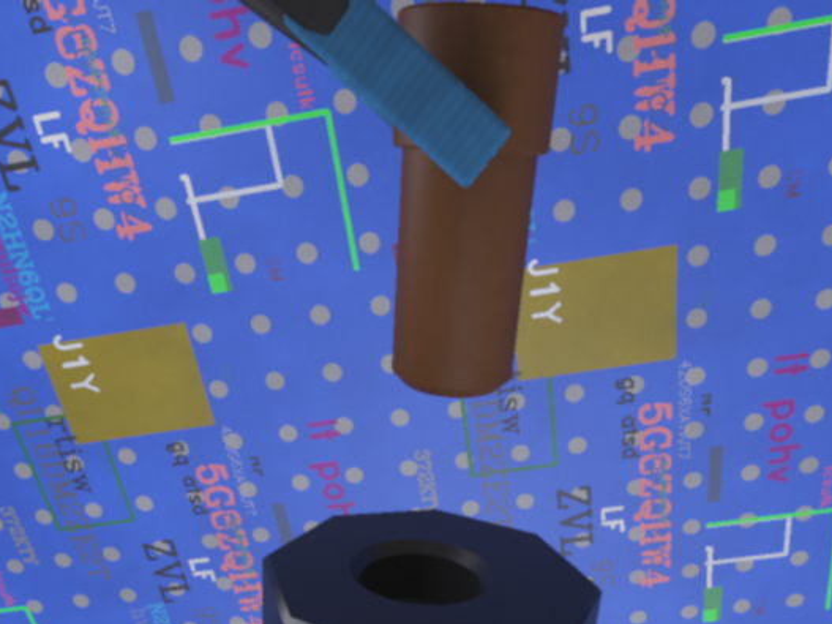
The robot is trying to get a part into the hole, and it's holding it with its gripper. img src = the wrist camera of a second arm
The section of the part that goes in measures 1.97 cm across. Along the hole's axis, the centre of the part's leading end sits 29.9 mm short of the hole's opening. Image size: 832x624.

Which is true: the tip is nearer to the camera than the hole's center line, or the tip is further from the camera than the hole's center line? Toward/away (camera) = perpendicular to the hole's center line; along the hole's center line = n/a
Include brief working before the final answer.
Tip at (450, 382), hole at (421, 569)
Gap along the axis ≈ 29.9 mm
Pushed straight in, it lands at (435, 548)
Its miss has a component of 22.5 px further from the camera
Scale that way ≈ 2.53 px/mm
Offset = 22.5 / 2.53 = 8.9 mm
So: further
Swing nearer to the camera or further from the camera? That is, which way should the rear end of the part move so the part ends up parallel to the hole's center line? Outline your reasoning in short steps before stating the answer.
If it were straight, the part would be seen about 78° from end-on
It's seen about 72° from end-on
Its rear end leans 78 - 72 = 6° nearer to the camera, so its tip points further from the camera
So: further
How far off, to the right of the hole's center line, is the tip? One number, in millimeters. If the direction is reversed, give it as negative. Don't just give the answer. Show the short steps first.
Tip at (450, 382), hole at (421, 569)
Gap along the axis ≈ 29.9 mm
Pushed straight in, it lands at (435, 548)
Its miss has a component of 12.7 px to the right
Scale that way ≈ 5.83 px/mm
Offset = 12.7 / 5.83 = 2.2 mm
So: 2.2
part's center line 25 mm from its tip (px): (463, 222)
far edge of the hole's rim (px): (424, 544)
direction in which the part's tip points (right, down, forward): [-0.05, 0.90, 0.42]
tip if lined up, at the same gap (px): (435, 393)
